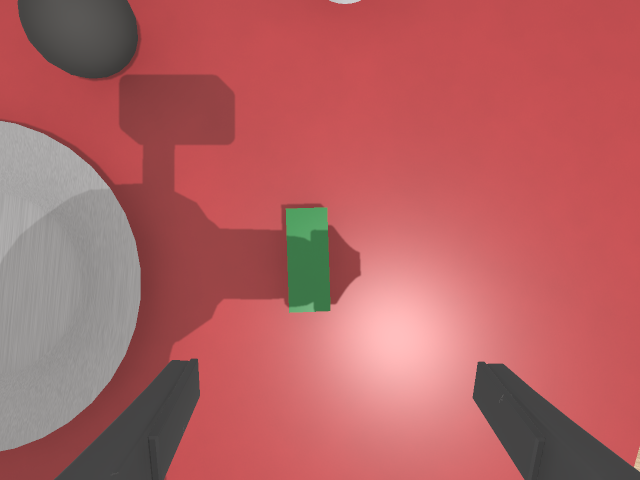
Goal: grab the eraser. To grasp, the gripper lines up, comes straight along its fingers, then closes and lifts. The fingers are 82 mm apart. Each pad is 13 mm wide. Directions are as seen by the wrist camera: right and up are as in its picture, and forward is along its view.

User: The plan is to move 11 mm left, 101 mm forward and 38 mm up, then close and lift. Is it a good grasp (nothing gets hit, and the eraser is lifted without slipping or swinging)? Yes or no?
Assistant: Yes
